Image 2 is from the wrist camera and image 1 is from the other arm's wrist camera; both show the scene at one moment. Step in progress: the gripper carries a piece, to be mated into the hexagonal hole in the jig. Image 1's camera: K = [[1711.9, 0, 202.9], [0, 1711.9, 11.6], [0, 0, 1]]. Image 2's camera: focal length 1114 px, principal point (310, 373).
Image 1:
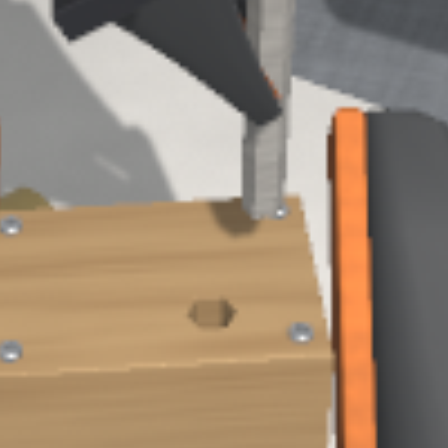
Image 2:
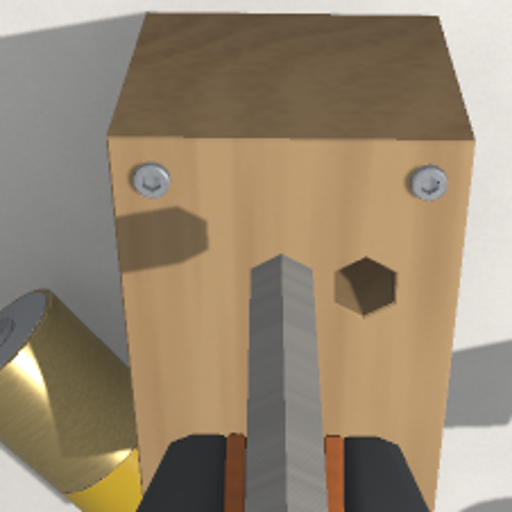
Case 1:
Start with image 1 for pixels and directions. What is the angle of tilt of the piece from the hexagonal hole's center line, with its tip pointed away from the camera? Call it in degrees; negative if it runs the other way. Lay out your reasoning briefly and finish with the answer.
Tip at (262, 206)
30 mm back along its center line: (267, 83)
If it were straight, that would be at (266, 81)
The difference has a component of 2.1 px towards the camera
At about 3.26 px/mm, that's 2.1 / 3.26 = 0.6 mm
Its tail end leans asin(0.6 / 30) = 1° that way, so its tip points away from the camera
Answer: 1
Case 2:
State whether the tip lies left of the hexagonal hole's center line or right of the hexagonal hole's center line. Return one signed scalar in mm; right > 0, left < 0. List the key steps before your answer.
Tip at (262, 206), hexagonal hole at (211, 312)
Gap along the axis ≈ 16.4 mm
Pushed straight in, it lands at (260, 268)
Its miss has a component of 48.8 px right
Scale that way ≈ 5.11 px/mm
Offset = 48.8 / 5.11 = 9.5 mm
Answer: 9.5
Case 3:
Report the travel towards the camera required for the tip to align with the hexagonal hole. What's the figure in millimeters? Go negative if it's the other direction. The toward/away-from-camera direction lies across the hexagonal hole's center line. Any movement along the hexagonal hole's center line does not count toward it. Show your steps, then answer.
Image 1: tip at (262, 206), hexagonal hole at (211, 312)
Image 2: tip at (281, 283), hexagonal hole at (364, 288)
Let g be the gap along the axis, d the offset away from image 1's camera, and s the offset to the right in image 1
s ≈ 9.5 mm
In image 1 it looks 20.3 mm out along the axis: 0.72 g + 0.7 d - 0.01 s = 20.3
In image 2 it looks -9.8 mm across the axis (right is positive): -0.97 d + 0.24 s = -9.8
Solving: g = 16.2 mm, d = 12.5 mm
Answer: 12.5
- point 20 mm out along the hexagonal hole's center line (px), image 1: (211, 234)
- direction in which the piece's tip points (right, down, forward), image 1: [-0.01, 0.81, 0.58]
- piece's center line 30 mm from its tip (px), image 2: (284, 444)
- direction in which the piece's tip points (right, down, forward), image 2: [-0.03, -0.59, 0.81]
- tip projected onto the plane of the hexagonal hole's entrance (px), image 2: (282, 217)
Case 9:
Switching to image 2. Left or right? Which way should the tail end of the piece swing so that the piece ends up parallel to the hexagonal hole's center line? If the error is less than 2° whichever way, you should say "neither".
neither
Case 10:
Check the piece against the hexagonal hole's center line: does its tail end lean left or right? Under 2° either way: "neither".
neither
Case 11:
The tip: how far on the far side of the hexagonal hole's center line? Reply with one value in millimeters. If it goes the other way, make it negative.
-11.5
